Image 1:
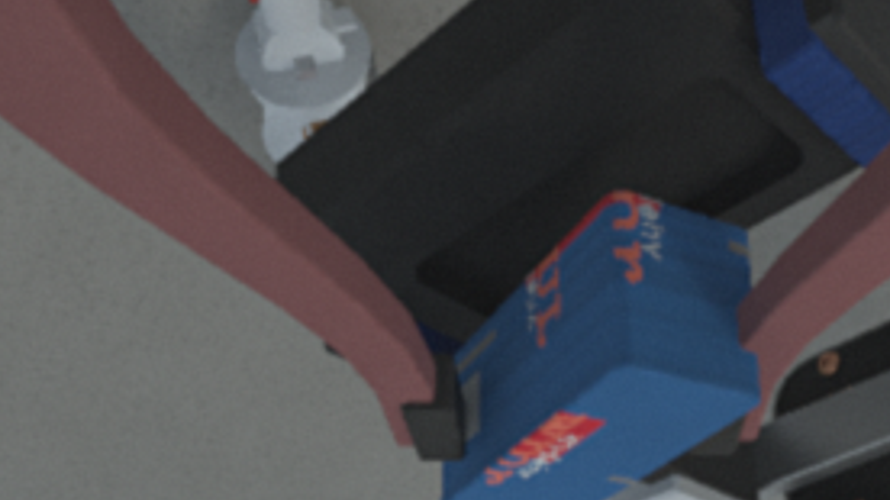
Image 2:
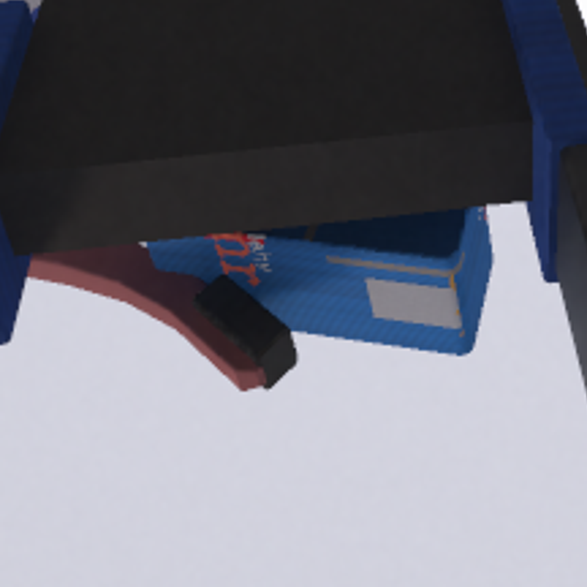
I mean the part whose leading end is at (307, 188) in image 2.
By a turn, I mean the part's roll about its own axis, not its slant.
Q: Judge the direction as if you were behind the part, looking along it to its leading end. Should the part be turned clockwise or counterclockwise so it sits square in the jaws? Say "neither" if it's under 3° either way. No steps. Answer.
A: counterclockwise
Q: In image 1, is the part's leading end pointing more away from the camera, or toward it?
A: away
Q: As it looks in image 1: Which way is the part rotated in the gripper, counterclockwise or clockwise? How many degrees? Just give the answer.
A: 29° clockwise
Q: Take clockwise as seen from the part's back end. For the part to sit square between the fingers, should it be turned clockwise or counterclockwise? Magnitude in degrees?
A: 29° counterclockwise
